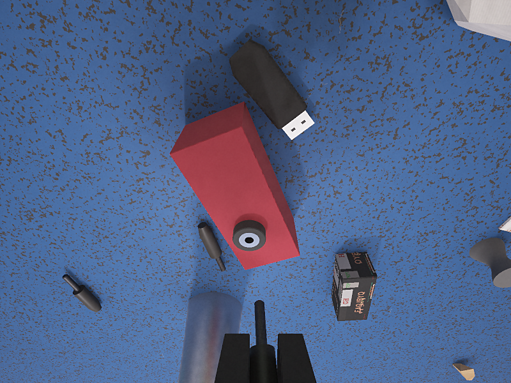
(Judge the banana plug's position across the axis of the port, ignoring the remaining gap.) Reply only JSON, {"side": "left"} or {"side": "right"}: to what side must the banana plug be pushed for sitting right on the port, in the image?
{"side": "left"}
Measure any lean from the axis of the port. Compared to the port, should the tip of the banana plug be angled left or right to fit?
Right.
